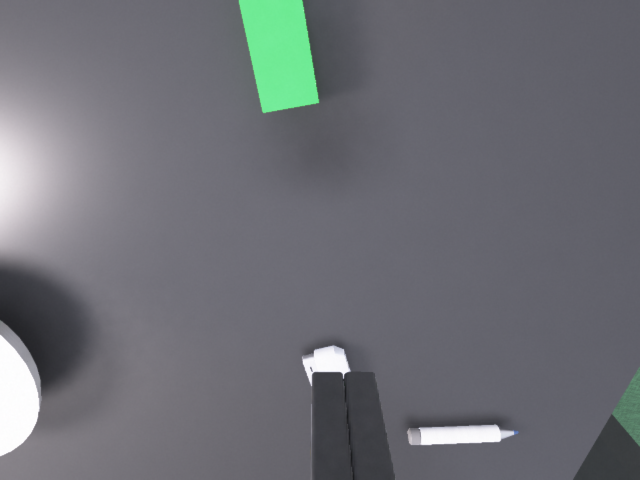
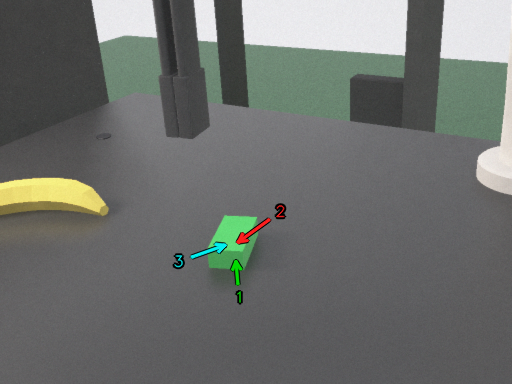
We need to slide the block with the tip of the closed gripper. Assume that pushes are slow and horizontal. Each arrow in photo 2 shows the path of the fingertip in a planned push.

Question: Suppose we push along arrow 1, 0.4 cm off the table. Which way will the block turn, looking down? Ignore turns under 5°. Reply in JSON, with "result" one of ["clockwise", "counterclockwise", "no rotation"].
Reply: {"result": "no rotation"}
